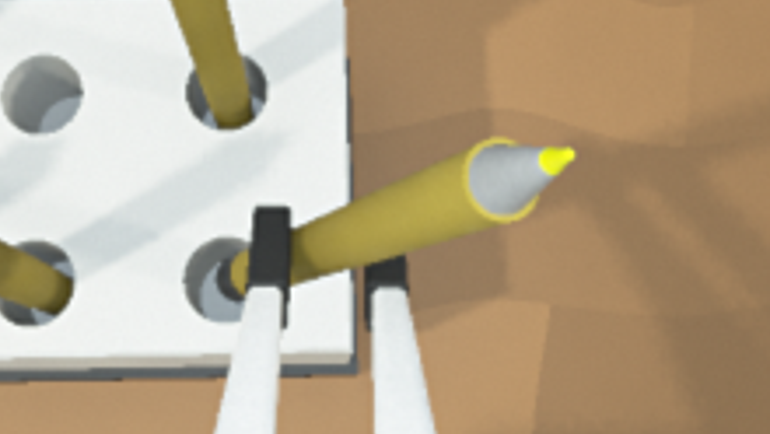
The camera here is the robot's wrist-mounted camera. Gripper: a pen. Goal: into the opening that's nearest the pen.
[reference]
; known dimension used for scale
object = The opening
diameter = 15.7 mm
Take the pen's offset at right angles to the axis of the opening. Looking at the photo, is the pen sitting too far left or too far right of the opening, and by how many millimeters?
Too far right, 2.0 mm

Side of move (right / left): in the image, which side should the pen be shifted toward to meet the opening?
Left

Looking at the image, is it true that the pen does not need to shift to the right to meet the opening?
Yes

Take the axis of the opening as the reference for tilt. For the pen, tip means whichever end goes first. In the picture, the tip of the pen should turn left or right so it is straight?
right
